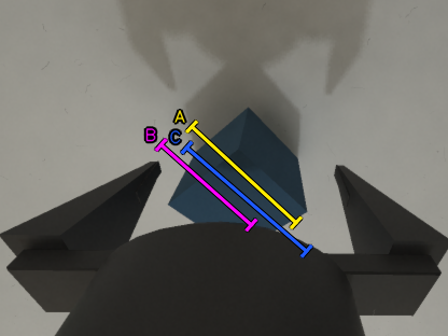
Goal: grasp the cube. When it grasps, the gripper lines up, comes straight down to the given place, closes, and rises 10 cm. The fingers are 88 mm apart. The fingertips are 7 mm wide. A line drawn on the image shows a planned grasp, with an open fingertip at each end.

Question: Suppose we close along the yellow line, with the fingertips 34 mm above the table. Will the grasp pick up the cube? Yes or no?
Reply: Yes
